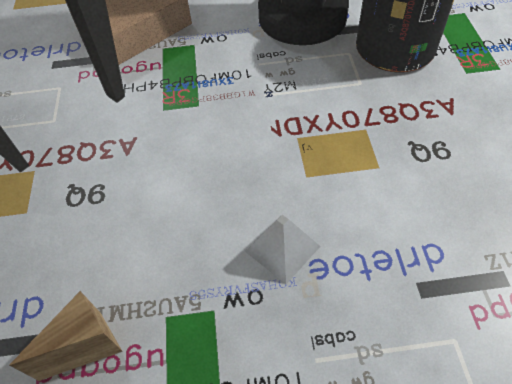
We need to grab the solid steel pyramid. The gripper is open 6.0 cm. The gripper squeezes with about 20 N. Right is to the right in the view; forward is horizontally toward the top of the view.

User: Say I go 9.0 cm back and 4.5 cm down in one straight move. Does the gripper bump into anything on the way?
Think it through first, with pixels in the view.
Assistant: Path of the gripper's tip: [70, 129] to [63, 311]
Height above the table: 10.0 cm to 5.5 cm
Nothing is in the way.
Answer: No.
